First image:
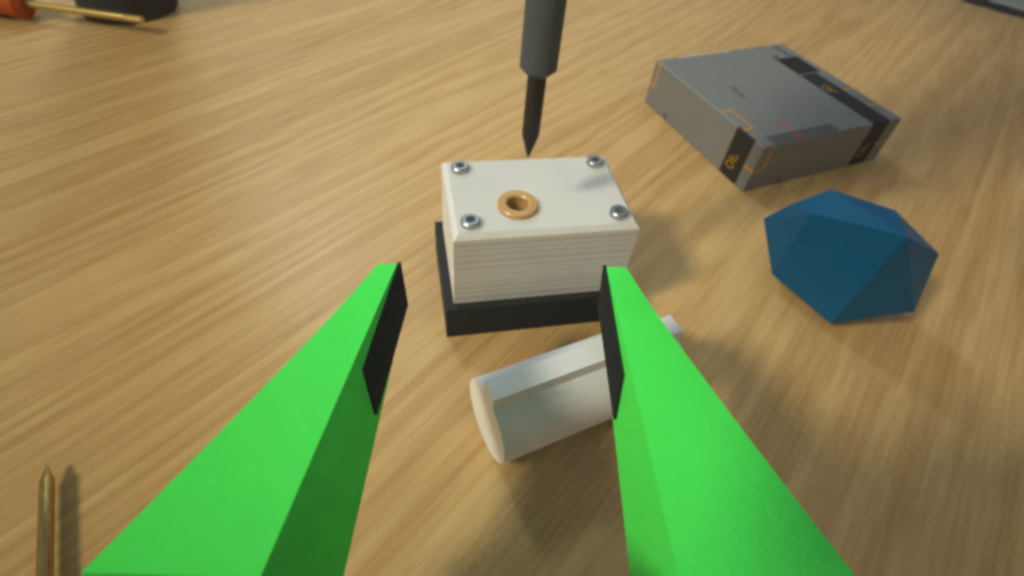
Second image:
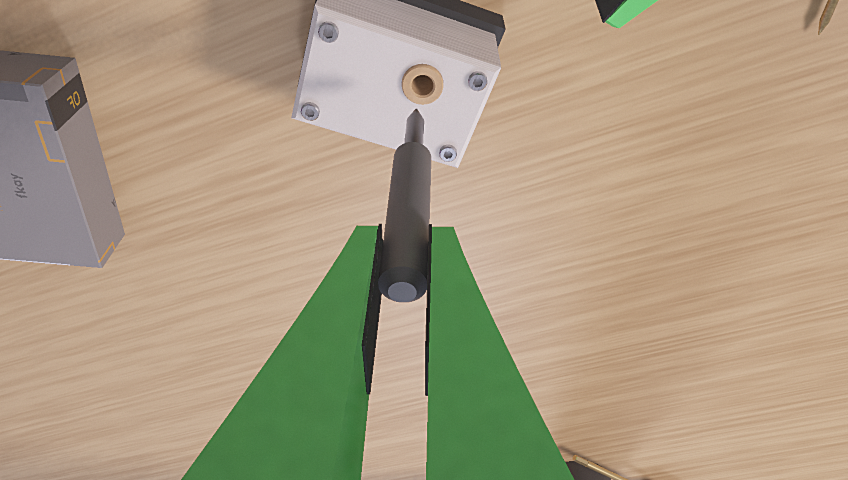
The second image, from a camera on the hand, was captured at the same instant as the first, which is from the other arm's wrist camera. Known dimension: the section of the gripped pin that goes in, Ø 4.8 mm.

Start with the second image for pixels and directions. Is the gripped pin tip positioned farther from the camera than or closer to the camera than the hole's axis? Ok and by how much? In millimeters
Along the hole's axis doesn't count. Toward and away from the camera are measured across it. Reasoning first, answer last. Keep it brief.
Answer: The second image: tip at (416, 109), hole at (422, 86)
The first image: tip at (528, 156), hole at (518, 202)
Let g be the gap along the axis, d the offset away from the second image's camera, and s the offset to the right in the second image
s ≈ -1.3 mm
In the second image it looks 6.4 mm out along the axis: 0.41 g + 0.91 d + 0.01 s = 6.4
In the first image it looks 13.0 mm out along the axis: 0.78 g + 0.55 d - 0.31 s = 13.0
Solving: g = 16.4 mm, d = -0.3 mm
Final answer: closer, 0.3 mm
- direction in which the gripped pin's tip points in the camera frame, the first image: [-0.08, 0.68, 0.73]
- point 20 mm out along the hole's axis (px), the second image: (420, 117)
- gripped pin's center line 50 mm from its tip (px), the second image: (408, 217)
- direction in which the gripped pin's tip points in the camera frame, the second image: [0.03, -0.63, 0.78]
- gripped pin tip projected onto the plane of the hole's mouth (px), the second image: (418, 84)
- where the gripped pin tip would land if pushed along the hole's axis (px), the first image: (522, 202)
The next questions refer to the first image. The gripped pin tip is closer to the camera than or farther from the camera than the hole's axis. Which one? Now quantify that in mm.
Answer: farther, 0.3 mm
